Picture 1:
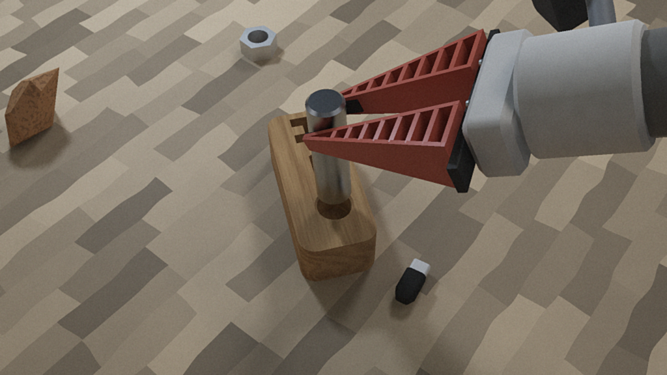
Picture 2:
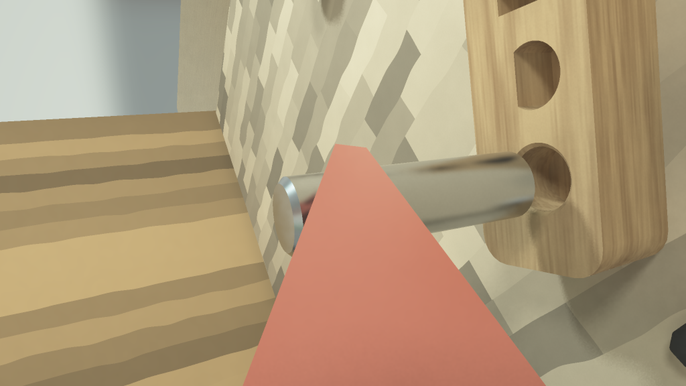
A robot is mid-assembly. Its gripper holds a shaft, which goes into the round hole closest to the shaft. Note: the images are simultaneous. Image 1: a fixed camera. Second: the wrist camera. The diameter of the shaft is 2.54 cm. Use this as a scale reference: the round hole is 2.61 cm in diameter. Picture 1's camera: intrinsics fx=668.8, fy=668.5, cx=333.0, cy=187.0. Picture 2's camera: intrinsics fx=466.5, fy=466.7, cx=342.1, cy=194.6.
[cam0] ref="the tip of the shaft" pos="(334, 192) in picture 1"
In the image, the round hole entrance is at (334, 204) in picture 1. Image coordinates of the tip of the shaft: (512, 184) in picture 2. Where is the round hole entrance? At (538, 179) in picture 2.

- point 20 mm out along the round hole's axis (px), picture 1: (334, 187)
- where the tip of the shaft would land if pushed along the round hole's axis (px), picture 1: (334, 204)
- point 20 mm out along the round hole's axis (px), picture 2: (502, 186)
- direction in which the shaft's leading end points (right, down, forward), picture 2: [0.91, -0.12, 0.40]
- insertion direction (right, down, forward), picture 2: [0.88, -0.13, 0.45]
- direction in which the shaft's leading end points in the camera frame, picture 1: [0.06, 0.63, 0.78]
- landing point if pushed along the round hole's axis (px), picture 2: (538, 179)
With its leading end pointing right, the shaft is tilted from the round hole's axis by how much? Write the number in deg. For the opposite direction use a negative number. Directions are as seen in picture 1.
3
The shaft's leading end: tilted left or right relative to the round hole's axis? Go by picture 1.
right
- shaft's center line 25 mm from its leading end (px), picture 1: (331, 170)
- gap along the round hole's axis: 14.3 mm
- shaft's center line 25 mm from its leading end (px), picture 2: (459, 192)
